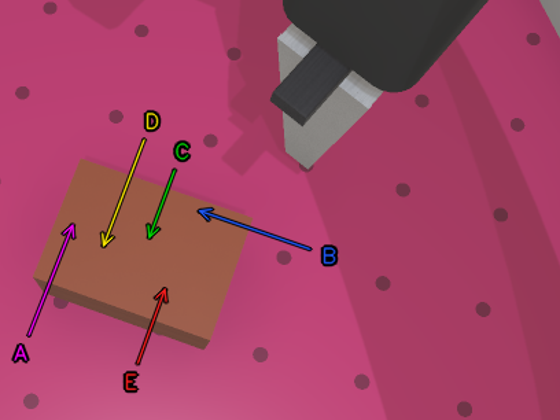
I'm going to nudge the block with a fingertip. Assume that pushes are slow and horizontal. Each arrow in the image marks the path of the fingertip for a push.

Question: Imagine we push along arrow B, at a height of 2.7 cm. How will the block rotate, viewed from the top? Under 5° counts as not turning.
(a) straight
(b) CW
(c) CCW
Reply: c
